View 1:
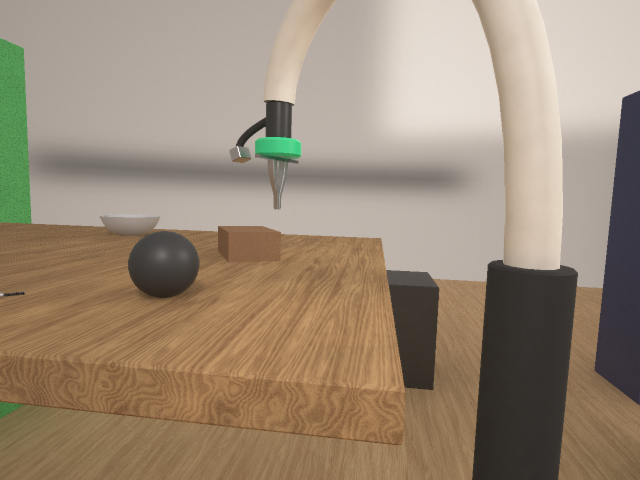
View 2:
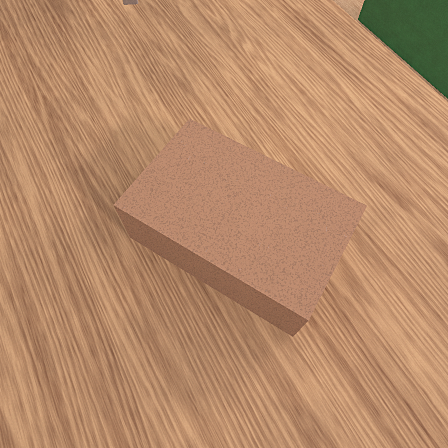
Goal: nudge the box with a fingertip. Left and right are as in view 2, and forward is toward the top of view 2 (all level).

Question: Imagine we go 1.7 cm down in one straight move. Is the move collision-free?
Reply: Yes.
